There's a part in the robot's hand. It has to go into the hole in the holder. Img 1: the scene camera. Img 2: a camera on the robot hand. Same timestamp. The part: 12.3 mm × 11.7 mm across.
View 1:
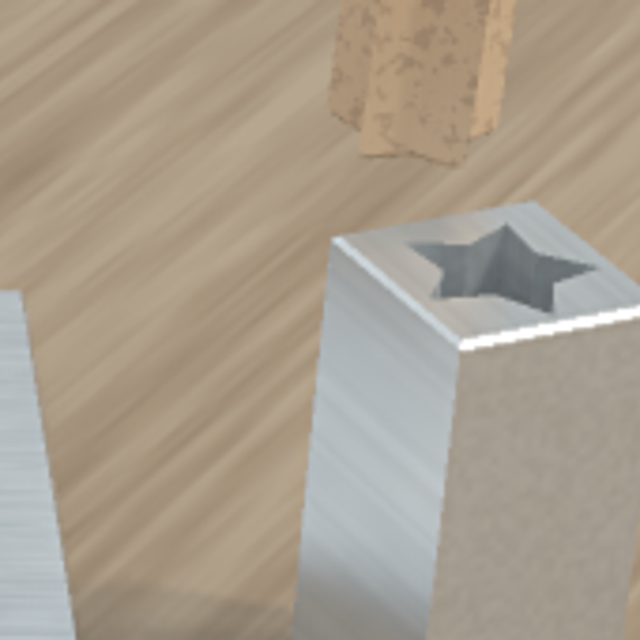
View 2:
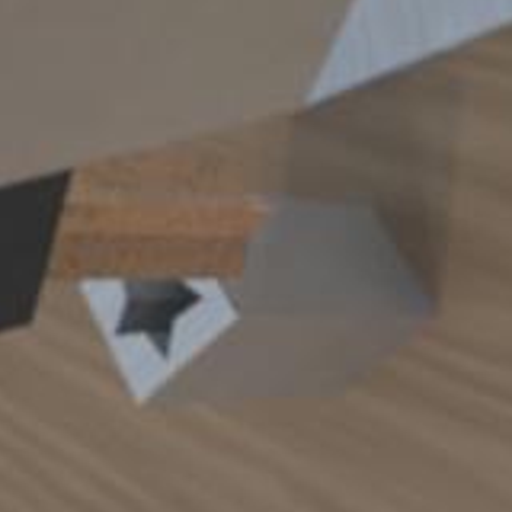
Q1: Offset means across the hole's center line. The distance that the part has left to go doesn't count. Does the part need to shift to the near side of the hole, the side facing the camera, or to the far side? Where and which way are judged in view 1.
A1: near
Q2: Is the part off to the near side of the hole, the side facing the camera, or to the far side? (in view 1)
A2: far
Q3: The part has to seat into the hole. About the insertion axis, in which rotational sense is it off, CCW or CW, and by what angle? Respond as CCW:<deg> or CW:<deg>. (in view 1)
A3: CCW:5
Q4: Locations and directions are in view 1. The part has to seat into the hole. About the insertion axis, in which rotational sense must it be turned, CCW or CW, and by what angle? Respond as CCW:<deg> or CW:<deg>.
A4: CW:5
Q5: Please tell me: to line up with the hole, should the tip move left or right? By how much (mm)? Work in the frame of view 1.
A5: right, 7.2 mm
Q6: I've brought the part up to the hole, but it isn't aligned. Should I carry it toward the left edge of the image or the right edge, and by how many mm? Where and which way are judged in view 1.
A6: The right edge, 7.2 mm
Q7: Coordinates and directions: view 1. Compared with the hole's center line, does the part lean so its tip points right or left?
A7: left
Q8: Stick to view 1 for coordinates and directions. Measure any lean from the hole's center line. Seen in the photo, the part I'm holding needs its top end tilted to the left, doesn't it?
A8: Yes
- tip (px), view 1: (410, 140)
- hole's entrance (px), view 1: (499, 269)
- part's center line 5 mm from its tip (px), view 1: (419, 75)
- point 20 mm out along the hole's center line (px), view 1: (531, 2)
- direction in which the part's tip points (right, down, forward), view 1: [-0.11, 0.82, 0.56]
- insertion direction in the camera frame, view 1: [-0.08, 0.82, 0.57]
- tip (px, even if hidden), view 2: (229, 220)
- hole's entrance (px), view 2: (152, 298)
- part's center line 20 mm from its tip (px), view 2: (89, 216)
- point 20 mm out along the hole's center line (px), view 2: (16, 293)
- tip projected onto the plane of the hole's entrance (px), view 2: (247, 222)
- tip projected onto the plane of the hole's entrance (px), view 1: (406, 175)
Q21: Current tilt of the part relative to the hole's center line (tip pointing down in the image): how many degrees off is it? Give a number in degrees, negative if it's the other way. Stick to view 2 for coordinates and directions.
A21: -2
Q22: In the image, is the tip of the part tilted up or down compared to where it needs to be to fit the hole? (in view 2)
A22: up
